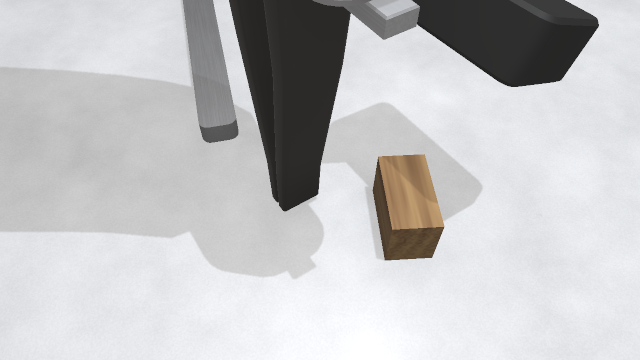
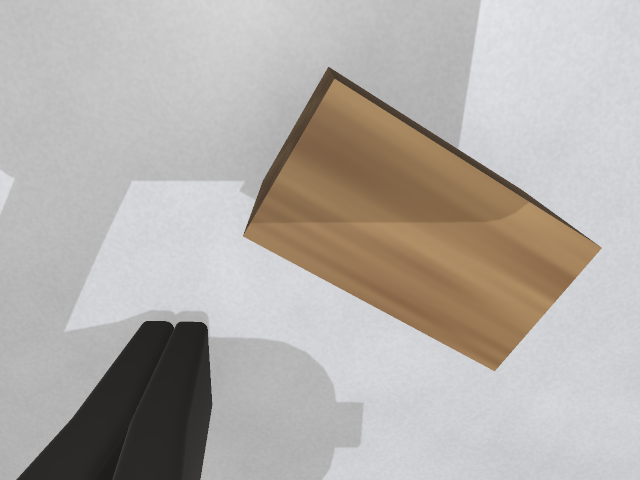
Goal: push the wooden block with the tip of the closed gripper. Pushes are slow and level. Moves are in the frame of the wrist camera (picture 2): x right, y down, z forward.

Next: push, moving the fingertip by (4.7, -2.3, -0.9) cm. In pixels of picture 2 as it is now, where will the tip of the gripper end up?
(441, 245)

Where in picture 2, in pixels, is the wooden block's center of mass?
(406, 209)

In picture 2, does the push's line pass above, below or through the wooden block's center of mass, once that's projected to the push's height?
Below it

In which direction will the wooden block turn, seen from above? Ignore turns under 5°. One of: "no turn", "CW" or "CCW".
CCW
